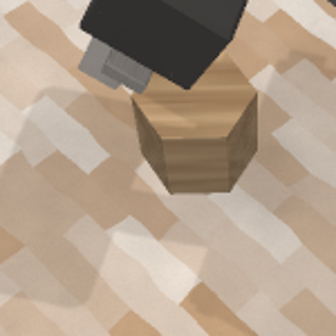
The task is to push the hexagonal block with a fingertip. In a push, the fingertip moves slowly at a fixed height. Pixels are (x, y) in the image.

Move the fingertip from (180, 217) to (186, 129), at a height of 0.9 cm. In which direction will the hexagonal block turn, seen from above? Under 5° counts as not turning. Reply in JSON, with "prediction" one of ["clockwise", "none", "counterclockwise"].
{"prediction": "clockwise"}
